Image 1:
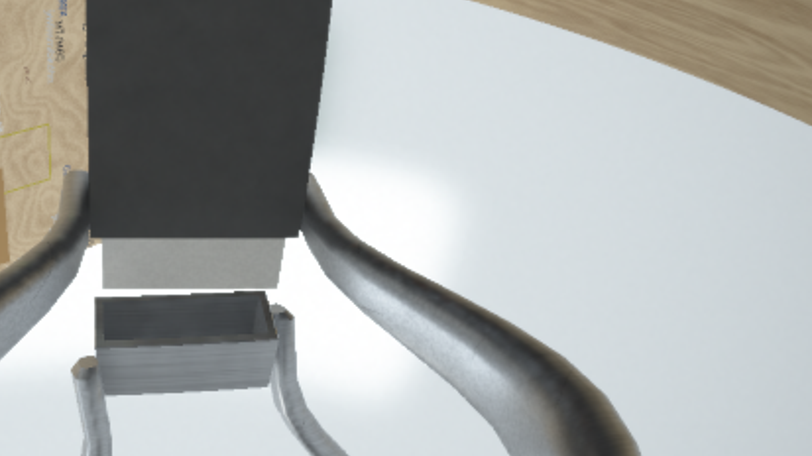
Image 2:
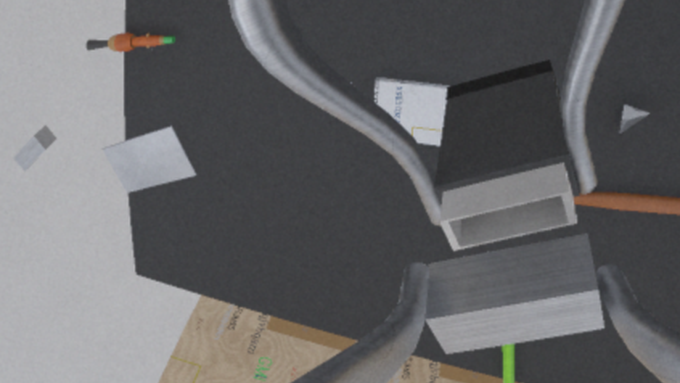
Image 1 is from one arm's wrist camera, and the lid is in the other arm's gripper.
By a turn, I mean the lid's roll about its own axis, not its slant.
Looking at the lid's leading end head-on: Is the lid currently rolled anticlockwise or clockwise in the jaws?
clockwise
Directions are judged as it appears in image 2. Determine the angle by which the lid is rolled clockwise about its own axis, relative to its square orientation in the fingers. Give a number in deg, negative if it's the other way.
-17
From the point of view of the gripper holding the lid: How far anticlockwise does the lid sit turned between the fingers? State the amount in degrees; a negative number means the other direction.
17
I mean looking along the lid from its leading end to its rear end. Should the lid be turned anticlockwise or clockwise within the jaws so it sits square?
anticlockwise
